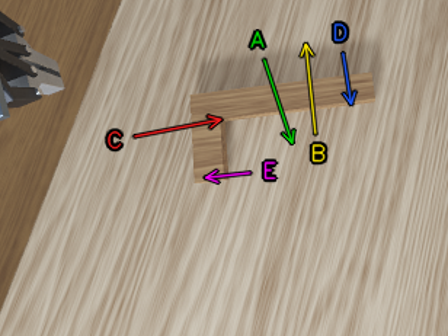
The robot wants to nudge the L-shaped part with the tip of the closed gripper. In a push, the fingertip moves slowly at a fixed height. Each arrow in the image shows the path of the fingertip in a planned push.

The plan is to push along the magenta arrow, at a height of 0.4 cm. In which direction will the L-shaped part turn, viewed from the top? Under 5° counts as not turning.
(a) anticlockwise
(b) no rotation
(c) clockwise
c

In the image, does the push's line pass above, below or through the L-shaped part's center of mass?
Below it

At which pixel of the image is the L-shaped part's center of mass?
(266, 111)

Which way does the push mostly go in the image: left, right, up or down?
left

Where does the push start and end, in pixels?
From (250, 172) to (206, 177)
